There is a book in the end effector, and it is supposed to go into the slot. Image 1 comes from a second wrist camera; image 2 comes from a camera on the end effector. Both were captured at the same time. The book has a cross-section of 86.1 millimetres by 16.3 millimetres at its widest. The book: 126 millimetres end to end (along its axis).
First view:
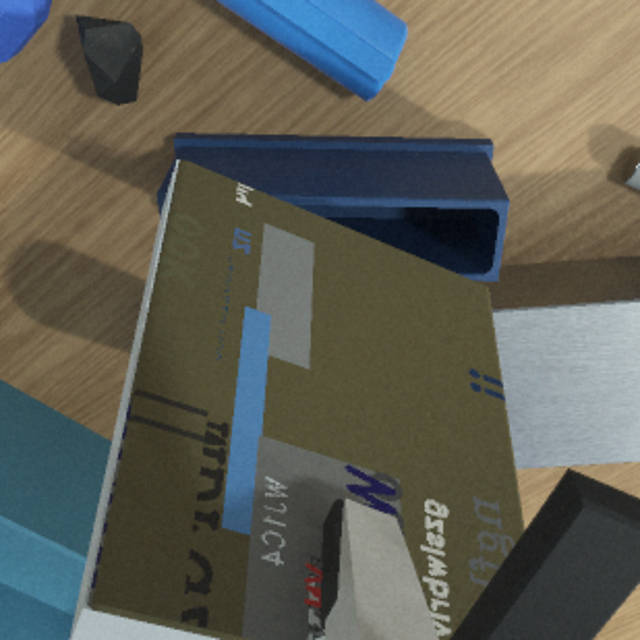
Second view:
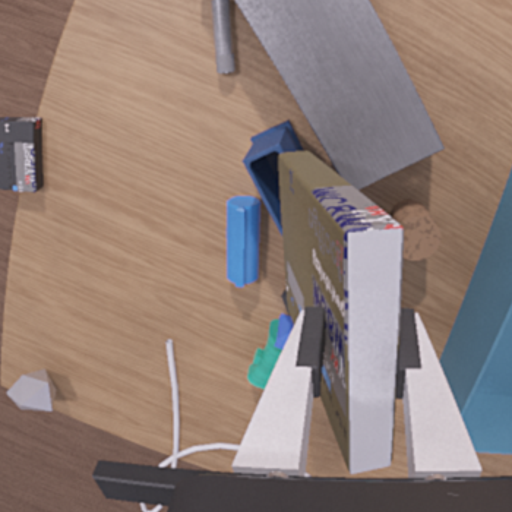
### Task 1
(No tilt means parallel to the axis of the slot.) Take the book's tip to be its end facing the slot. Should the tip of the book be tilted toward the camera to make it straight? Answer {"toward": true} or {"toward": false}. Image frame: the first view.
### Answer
{"toward": false}
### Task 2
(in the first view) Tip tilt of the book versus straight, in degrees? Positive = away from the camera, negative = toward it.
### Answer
-14°
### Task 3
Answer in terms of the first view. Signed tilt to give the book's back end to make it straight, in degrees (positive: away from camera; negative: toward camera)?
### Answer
-14°
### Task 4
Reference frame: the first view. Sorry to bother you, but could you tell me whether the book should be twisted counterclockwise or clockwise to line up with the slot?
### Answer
Counterclockwise
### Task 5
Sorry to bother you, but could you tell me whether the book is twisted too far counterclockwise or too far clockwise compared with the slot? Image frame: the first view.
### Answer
Clockwise
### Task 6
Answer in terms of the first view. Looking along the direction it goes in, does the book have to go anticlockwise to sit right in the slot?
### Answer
Yes
